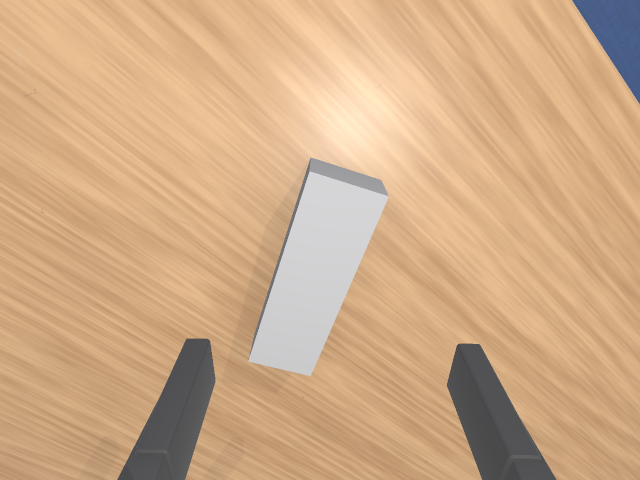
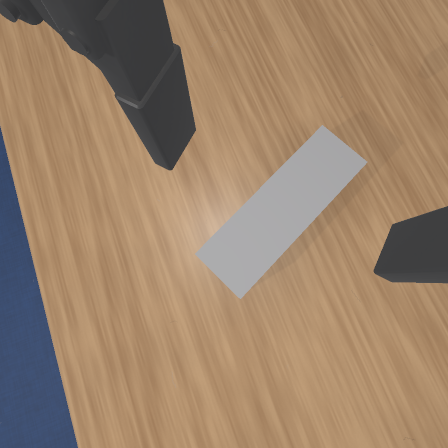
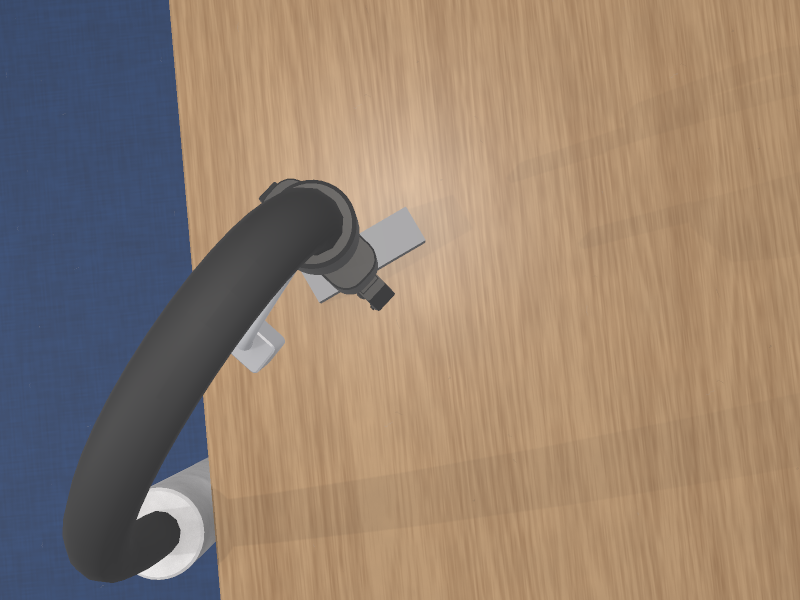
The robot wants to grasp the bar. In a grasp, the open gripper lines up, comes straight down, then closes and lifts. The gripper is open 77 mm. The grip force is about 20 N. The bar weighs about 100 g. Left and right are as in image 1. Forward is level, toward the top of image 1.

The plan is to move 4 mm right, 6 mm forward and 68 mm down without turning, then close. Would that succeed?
No.

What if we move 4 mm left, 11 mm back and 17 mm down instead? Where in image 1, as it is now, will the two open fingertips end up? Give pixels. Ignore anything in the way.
(216, 349) and (420, 353)

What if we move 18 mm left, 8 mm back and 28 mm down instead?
(188, 323) and (380, 327)

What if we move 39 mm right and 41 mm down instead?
(331, 288) and (514, 292)

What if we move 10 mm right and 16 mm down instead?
(253, 327) and (466, 331)
